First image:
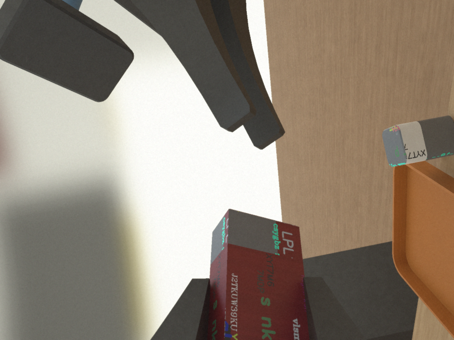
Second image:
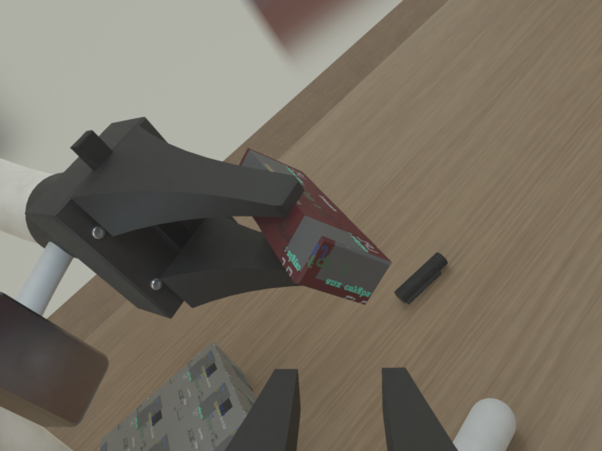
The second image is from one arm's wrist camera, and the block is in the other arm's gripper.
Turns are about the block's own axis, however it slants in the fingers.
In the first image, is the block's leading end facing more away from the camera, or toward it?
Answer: Away
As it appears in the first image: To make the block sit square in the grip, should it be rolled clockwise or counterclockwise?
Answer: Counterclockwise
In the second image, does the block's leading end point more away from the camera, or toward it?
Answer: Toward
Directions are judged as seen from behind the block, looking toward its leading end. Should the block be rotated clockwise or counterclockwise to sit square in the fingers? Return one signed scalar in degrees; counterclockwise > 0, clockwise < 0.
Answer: 27
